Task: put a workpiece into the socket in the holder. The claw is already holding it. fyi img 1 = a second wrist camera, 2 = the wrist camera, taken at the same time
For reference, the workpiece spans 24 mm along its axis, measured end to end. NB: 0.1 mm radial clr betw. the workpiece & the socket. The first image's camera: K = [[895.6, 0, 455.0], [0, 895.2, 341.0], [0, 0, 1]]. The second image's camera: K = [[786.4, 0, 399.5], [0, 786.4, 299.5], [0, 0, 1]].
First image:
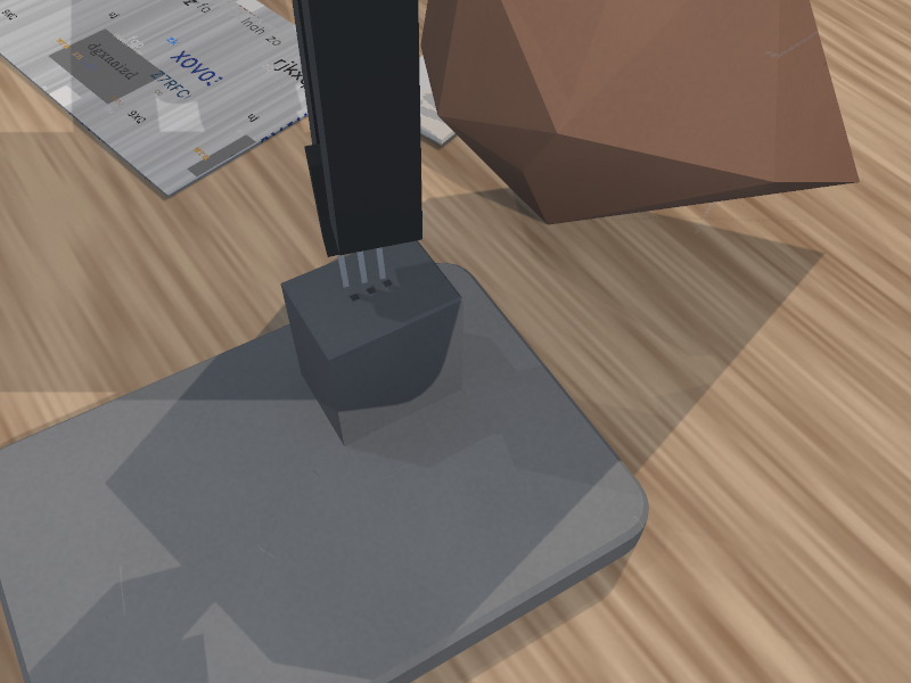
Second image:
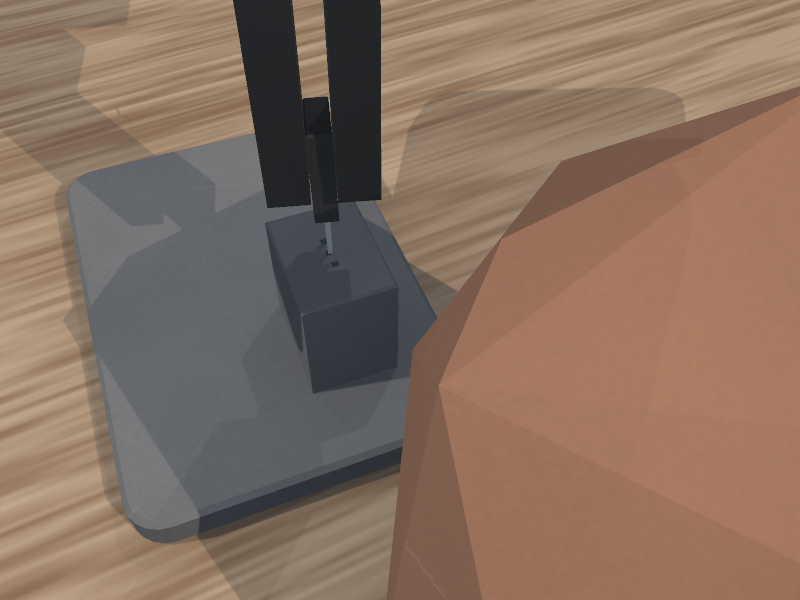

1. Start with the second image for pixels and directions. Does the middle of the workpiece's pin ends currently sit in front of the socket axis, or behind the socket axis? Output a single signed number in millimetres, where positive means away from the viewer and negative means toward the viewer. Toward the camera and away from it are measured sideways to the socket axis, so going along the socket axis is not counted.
+0.8
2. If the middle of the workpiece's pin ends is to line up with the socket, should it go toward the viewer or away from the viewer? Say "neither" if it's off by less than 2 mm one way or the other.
neither
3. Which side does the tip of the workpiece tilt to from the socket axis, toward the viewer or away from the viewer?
toward
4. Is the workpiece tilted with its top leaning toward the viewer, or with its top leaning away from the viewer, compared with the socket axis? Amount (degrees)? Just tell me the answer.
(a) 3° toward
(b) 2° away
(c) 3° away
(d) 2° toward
b
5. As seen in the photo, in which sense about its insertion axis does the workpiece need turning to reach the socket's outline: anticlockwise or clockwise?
anticlockwise
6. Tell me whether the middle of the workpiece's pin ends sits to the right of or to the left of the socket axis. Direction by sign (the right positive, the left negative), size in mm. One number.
+0.2
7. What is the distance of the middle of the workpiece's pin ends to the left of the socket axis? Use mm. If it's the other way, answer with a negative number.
-0.2
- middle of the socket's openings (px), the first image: (371, 289)
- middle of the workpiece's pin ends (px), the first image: (364, 280)
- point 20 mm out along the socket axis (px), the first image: (359, 180)
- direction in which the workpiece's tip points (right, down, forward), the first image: [0.02, 0.59, 0.80]
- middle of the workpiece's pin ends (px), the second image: (329, 240)
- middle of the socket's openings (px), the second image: (329, 252)
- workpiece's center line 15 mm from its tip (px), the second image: (321, 165)
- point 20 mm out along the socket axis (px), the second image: (320, 154)
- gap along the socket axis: 1.9 mm
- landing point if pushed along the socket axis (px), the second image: (330, 248)
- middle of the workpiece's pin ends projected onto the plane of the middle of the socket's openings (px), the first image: (365, 289)
